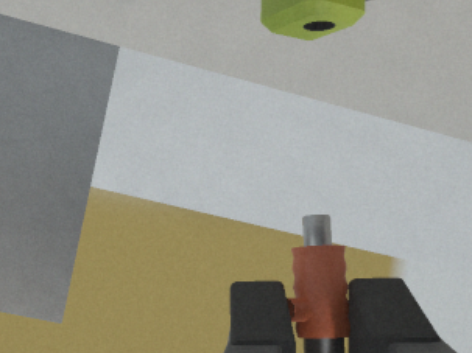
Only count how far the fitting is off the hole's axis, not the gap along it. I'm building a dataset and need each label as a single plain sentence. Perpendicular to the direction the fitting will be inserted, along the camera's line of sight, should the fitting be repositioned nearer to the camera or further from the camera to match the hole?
It should be repositioned nearer to the camera.
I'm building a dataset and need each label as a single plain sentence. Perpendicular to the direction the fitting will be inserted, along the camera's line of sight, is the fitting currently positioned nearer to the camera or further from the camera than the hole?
It is positioned further from the camera.
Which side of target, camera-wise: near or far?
Far.
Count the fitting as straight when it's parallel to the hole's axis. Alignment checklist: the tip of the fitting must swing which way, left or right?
right
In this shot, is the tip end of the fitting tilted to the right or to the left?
It's tilted to the left.
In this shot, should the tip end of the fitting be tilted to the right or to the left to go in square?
It should be tilted to the right.
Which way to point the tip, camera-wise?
Toward the camera.
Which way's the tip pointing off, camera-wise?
Away from the camera.
